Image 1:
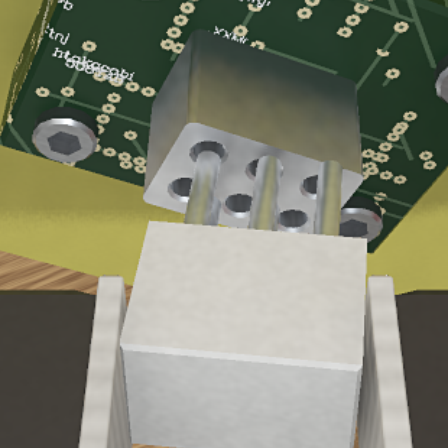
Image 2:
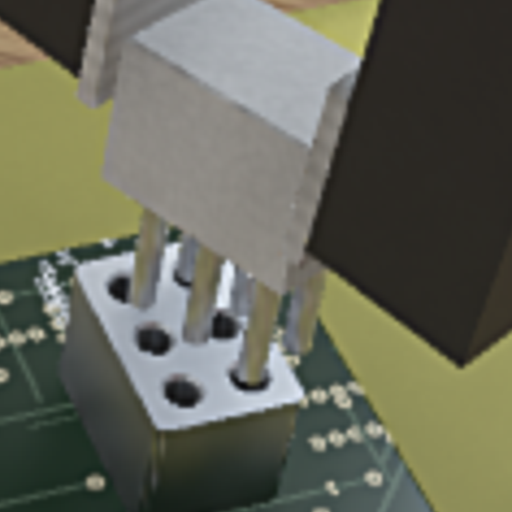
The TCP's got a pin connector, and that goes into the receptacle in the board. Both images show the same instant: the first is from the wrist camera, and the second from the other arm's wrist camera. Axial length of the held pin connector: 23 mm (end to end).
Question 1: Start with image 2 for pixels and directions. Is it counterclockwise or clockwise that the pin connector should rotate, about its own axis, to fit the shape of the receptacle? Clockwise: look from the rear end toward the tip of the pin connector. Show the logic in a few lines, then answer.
Across its tip, its midline runs from (157, 281) to (281, 364)
Matched to the receptacle, that would run from (184, 272) to (253, 374)
So it's rolled about 24° counterclockwise
Answer: clockwise
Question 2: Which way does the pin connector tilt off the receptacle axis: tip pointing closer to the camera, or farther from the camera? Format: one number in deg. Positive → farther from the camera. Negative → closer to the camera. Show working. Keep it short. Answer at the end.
Tip at (218, 322)
20 mm back along its center line: (264, 93)
If it were straight, that would be at (264, 120)
The difference has a component of 29.4 px farther from the camera
At about 10.22 px/mm, that's 29.4 / 10.22 = 2.9 mm
Its rear end leans asin(2.9 / 20) = 8° that way, so its tip points closer to the camera
Answer: -8
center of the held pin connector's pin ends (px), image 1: (269, 186)
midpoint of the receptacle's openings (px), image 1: (252, 188)
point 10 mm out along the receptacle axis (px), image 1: (250, 284)
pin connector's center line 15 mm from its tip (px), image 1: (250, 324)
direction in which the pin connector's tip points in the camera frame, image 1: [0.11, -0.62, 0.77]
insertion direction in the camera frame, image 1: [0.01, -0.71, 0.70]
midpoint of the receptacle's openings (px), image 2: (187, 330)
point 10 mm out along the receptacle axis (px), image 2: (207, 234)
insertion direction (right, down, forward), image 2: [-0.03, 0.70, 0.72]
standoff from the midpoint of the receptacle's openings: 1.1 mm
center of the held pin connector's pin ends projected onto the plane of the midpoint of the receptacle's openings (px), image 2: (216, 332)
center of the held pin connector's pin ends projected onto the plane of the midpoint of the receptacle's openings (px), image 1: (269, 177)
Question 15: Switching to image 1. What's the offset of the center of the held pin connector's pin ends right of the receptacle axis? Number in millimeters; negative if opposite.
1.4
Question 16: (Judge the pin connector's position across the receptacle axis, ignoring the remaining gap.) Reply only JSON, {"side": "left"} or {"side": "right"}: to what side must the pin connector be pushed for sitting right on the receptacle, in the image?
{"side": "left"}
